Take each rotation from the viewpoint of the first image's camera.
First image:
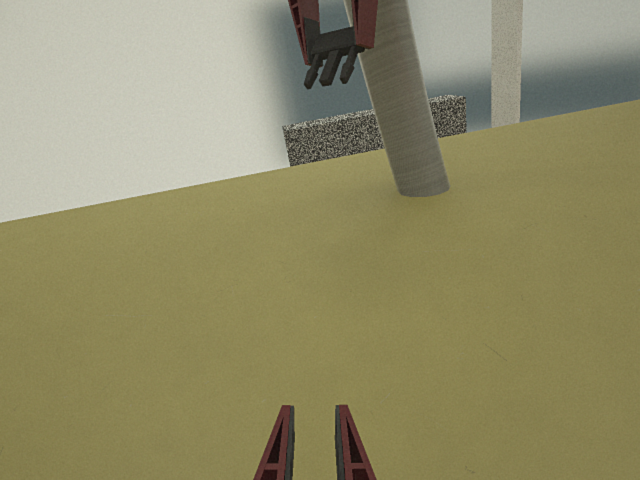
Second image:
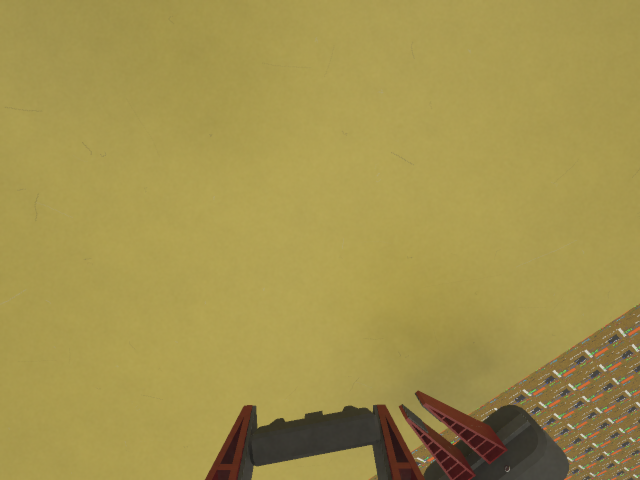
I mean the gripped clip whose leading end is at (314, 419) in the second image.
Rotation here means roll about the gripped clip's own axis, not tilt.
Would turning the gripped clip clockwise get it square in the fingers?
no
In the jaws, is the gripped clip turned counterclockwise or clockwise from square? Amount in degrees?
clockwise, 9 degrees
